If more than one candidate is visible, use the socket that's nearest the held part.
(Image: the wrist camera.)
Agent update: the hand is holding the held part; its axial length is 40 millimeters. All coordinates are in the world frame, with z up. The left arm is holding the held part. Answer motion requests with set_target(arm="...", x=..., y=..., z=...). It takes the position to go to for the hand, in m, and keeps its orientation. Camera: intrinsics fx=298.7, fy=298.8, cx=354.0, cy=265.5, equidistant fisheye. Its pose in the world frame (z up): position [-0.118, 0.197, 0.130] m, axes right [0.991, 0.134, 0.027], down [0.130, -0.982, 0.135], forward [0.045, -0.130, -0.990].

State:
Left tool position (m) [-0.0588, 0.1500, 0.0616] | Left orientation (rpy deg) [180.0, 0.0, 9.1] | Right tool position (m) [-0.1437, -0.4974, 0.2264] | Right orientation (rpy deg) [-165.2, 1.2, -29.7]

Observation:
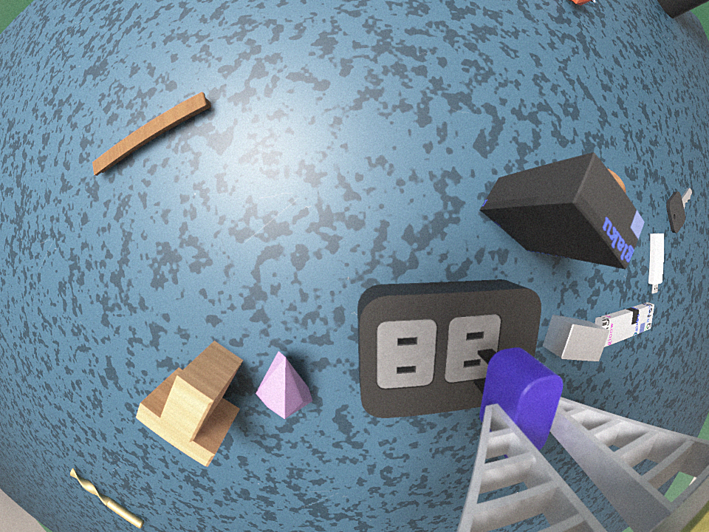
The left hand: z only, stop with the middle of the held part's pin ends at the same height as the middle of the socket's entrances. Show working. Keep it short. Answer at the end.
Now at [-0.0588, 0.1500, 0.0616]
Move by [0.0000, 0.0000, -0.0106]
x: -0.0588 + 0.0000 = -0.0588
y: 0.1500 + 0.0000 = 0.1500
z: 0.0616 - 0.0106 = 0.0510
=> set_target(arm="left", x=-0.0588, y=0.1500, z=0.0510)
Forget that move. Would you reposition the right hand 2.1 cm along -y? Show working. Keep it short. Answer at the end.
Now at [-0.1437, -0.4974, 0.2264]
Move by [0.0000, -0.0210, 0.0000]
x: -0.1437 + 0.0000 = -0.1437
y: -0.4974 - 0.0210 = -0.5184
z: 0.2264 + 0.0000 = 0.2264
=> set_target(arm="right", x=-0.1437, y=-0.5184, z=0.2264)
